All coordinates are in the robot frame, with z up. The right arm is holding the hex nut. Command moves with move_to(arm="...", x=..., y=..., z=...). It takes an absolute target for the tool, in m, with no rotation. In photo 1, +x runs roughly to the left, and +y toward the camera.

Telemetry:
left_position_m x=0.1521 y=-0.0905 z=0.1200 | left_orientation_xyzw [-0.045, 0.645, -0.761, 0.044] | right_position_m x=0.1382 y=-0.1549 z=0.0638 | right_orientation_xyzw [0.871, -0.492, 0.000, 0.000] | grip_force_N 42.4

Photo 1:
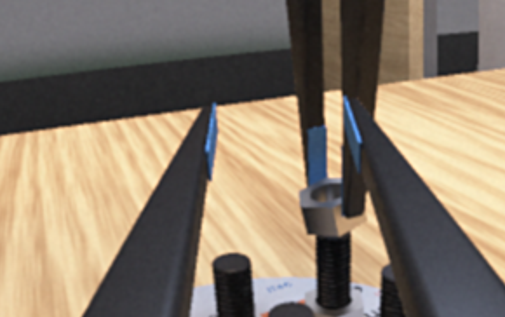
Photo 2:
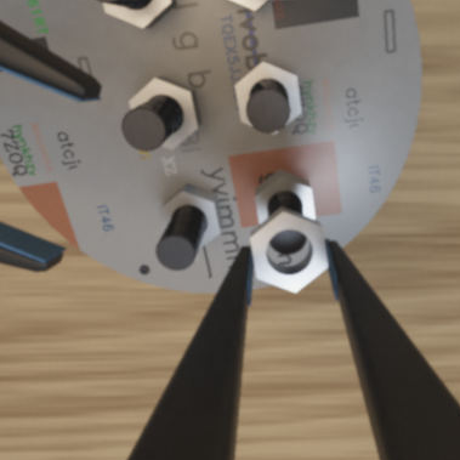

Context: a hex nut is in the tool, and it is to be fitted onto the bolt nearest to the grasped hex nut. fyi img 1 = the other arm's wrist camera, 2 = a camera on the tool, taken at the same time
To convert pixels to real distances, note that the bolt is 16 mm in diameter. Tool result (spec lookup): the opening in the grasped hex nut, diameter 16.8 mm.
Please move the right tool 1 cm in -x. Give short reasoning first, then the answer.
Now at x=0.1382 y=-0.1549 z=0.0638
Move by x=-0.0100 y=0.0000 z=0.0000
x: 0.1382 - 0.0100 = 0.1282
y: -0.1549 + 0.0000 = -0.1549
z: 0.0638 + 0.0000 = 0.0638
Answer: move_to(arm="right", x=0.1282, y=-0.1549, z=0.0638)
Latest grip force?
42.4 N
